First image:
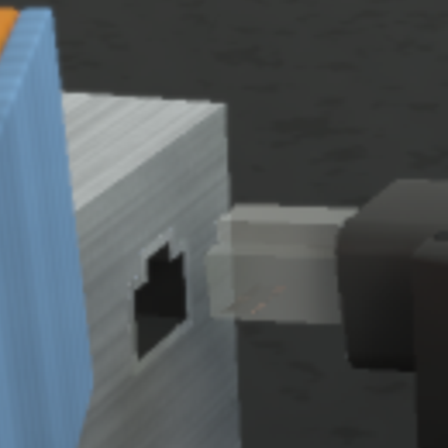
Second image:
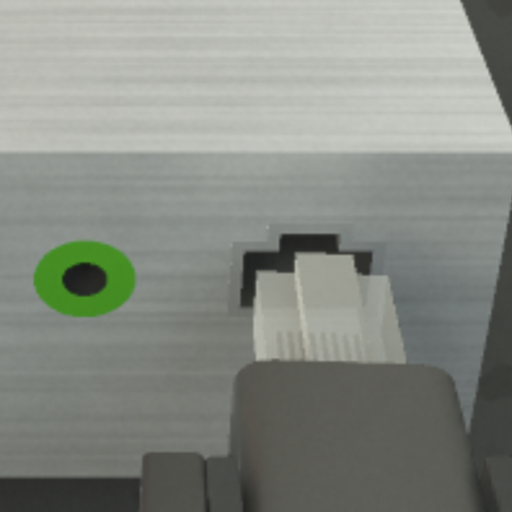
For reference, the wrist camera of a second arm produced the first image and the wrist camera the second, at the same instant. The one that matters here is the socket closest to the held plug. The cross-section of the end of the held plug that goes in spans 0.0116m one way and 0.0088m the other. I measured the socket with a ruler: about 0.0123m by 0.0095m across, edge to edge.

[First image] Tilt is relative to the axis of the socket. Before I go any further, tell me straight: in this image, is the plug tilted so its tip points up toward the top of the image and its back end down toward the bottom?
No
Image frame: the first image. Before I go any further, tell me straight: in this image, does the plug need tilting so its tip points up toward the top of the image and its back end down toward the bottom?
Yes
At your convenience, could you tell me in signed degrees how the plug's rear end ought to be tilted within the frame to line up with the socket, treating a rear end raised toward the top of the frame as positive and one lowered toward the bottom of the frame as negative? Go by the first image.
-2°
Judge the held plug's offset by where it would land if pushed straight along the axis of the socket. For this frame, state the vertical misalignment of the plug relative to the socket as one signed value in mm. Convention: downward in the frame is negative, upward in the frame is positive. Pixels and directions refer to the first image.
+4 mm
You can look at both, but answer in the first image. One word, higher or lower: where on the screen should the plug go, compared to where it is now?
lower
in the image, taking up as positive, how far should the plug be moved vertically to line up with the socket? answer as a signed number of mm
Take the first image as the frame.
-4 mm
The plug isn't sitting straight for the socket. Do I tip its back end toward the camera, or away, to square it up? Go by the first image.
Away
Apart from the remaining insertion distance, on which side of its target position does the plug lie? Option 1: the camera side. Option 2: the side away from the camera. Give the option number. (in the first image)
1
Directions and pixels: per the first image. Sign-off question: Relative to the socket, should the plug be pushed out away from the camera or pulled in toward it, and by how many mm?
Out away from the camera, 2 mm
